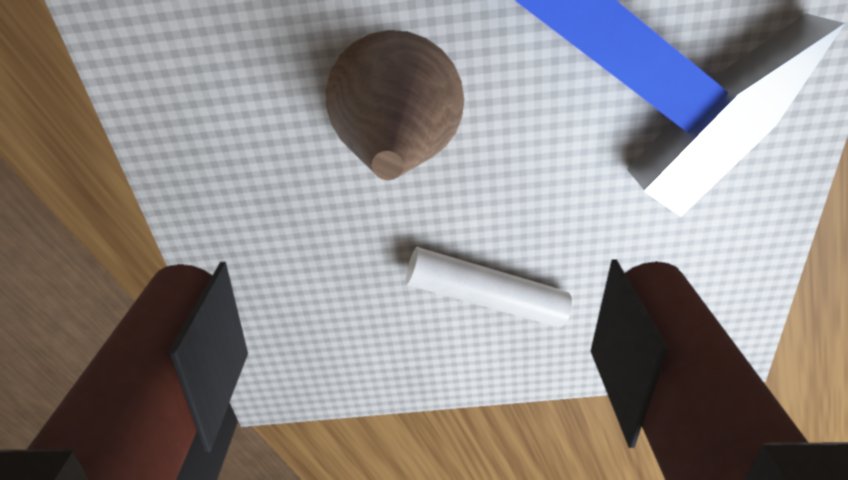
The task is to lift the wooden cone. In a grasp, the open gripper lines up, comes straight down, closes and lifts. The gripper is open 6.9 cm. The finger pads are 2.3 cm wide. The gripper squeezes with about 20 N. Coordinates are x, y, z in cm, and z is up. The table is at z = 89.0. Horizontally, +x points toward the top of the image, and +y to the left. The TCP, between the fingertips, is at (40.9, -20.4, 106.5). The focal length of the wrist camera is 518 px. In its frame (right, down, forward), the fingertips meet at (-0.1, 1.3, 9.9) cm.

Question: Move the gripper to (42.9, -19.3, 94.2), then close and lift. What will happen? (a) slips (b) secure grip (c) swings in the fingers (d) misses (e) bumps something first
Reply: d
